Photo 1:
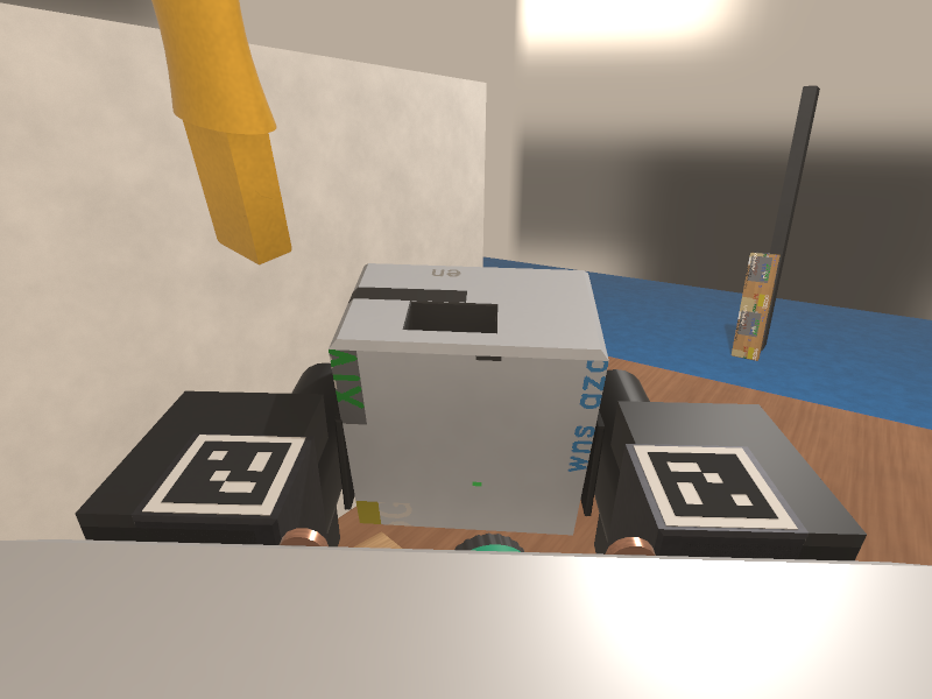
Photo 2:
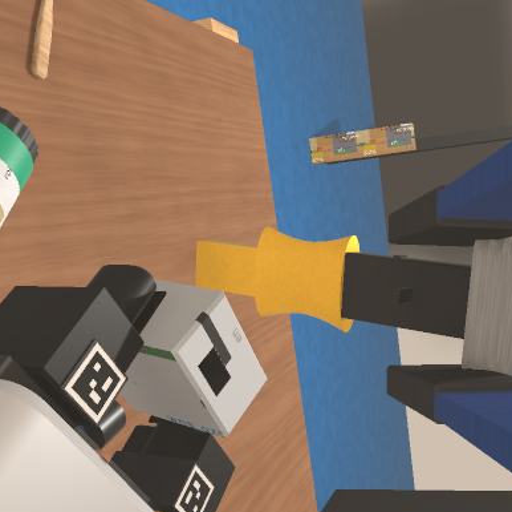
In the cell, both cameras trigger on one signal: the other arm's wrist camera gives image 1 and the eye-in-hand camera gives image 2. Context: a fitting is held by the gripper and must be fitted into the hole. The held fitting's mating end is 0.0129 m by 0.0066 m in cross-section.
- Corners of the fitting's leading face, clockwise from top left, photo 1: (220, 243), (251, 231), (290, 251), (259, 265)
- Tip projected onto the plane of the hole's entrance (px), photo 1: (261, 273)
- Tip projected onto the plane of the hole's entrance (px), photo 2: (190, 261)
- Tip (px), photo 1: (255, 247)
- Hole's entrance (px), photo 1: (451, 316)
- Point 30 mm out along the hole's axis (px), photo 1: (449, 121)
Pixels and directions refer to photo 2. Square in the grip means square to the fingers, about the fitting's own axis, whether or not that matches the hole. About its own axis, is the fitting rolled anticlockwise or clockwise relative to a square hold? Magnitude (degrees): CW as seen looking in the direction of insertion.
6.0° anticlockwise
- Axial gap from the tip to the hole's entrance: 5.2 mm
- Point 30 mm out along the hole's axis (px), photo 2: (294, 391)
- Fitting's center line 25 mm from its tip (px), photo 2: (275, 273)
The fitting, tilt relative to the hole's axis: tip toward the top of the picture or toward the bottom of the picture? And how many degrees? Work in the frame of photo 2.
0.0°
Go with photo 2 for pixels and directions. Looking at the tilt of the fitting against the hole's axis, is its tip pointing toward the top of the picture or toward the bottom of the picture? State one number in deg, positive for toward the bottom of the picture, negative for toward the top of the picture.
0.0
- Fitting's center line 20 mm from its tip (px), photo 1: (225, 129)
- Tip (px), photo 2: (204, 263)
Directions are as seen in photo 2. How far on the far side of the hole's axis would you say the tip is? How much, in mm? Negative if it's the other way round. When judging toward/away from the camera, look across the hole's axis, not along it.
-20.7
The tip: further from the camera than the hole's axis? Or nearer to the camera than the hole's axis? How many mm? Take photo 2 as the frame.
20.7 mm nearer
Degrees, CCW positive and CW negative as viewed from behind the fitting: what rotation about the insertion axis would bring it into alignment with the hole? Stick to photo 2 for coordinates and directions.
36.9°
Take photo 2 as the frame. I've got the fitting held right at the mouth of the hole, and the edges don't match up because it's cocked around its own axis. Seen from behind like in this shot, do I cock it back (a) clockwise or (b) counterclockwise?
b
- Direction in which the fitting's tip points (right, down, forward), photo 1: [0.00, 0.80, 0.60]
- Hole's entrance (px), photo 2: (215, 372)
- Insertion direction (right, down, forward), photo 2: [-0.88, -0.15, 0.45]
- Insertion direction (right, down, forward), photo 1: [0.00, 0.80, 0.60]
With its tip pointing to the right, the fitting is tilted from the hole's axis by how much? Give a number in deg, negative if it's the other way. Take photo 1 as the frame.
0.0
